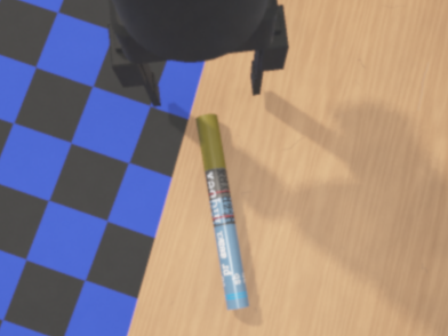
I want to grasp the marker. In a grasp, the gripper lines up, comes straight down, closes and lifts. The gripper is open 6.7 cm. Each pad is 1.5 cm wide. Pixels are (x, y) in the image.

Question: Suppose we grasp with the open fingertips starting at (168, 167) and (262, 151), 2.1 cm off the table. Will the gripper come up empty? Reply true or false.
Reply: true
